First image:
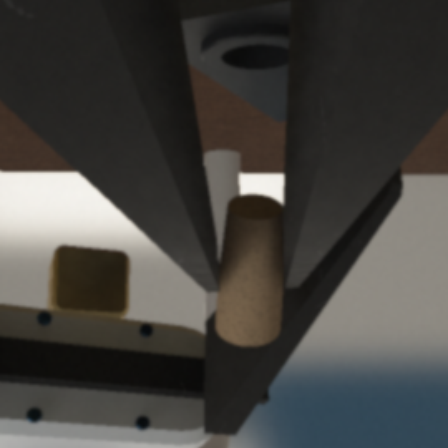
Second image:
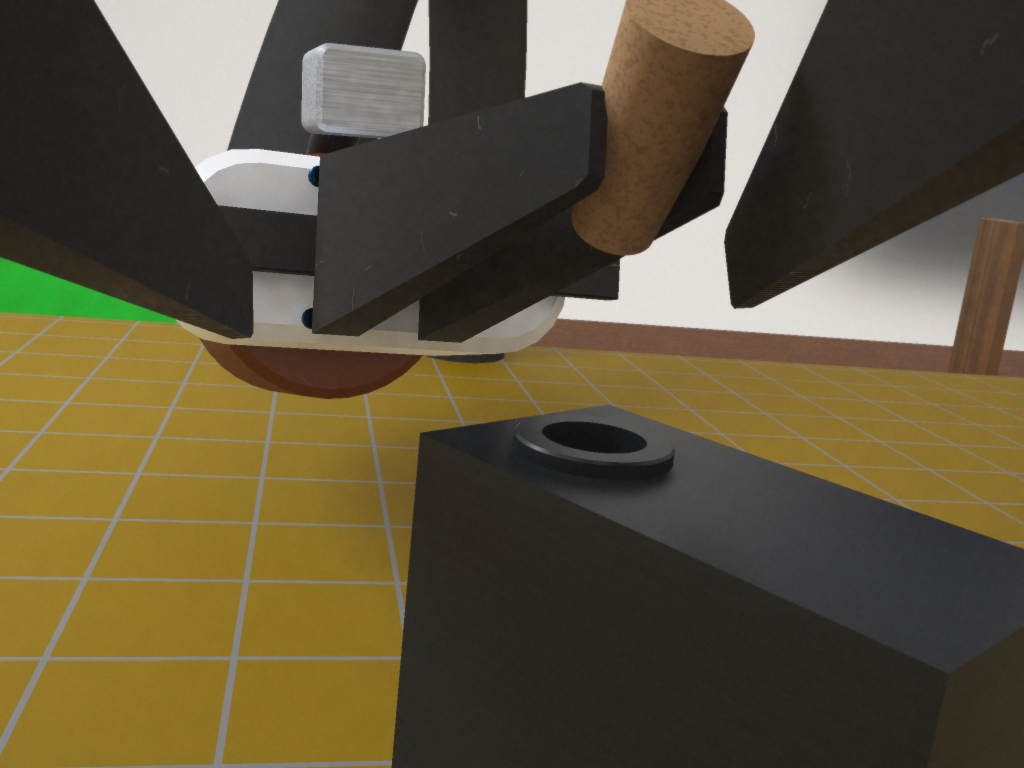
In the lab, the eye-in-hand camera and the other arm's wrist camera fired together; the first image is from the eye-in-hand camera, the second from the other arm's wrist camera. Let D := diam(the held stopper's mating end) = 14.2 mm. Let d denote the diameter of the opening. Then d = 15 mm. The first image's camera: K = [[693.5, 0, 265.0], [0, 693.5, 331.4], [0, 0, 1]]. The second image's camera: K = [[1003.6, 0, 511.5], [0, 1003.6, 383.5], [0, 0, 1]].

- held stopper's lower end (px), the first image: (255, 206)
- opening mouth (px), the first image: (258, 57)
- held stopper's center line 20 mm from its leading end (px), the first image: (250, 287)
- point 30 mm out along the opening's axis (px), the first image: (262, 207)
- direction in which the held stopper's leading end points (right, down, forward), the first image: [0.07, -0.79, -0.61]
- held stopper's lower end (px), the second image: (612, 226)
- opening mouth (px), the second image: (594, 436)
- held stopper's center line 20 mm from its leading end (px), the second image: (660, 99)
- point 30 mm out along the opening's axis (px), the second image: (621, 224)
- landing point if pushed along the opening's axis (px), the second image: (586, 437)
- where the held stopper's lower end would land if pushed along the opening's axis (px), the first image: (251, 58)

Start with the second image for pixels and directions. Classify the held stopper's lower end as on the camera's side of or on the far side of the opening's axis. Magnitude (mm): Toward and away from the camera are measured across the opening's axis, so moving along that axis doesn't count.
0.8 mm to the camera's side

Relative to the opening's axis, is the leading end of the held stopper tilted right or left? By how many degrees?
11° left

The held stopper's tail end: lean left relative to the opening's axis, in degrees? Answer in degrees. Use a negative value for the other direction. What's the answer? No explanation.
-11

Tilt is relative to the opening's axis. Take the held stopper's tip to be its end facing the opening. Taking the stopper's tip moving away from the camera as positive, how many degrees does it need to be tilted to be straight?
-34°
